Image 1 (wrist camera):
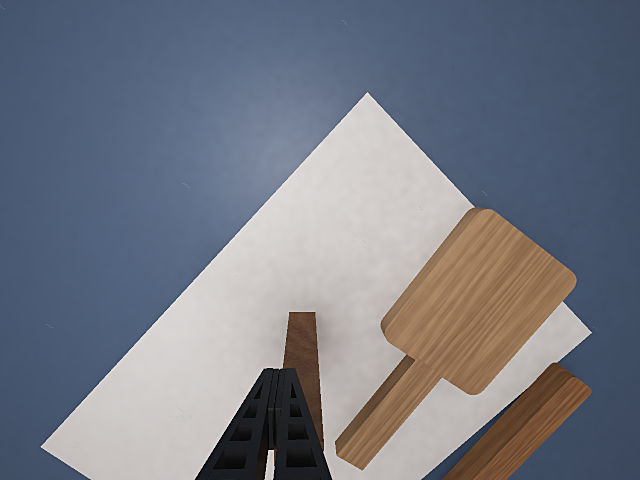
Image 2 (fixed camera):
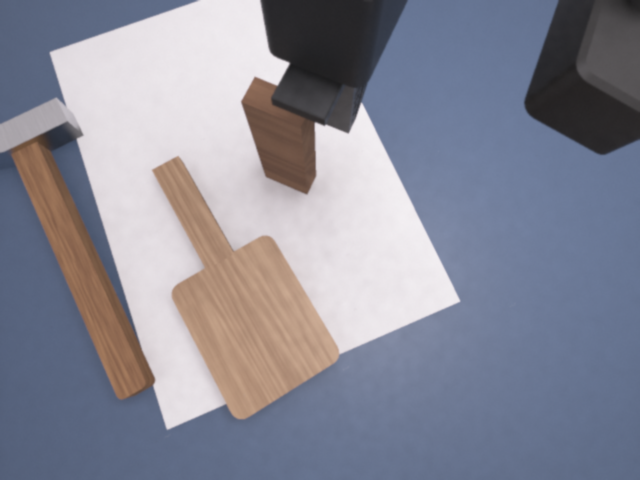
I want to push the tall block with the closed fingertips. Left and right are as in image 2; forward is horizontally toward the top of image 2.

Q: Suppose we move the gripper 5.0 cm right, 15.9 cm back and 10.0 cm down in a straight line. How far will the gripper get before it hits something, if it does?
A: All the way
